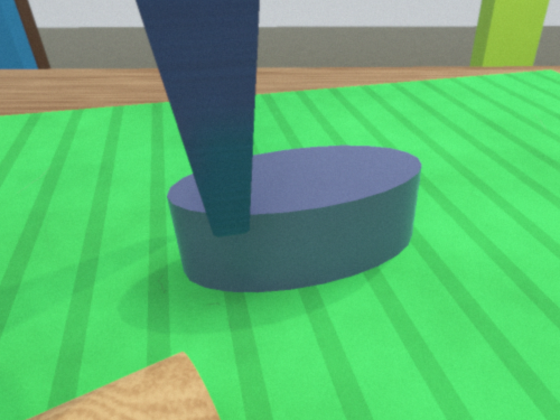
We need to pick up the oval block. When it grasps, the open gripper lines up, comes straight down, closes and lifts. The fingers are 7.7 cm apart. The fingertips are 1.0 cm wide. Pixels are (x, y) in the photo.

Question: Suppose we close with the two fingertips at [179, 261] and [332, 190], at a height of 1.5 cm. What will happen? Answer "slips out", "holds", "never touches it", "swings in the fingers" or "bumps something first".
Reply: bumps something first
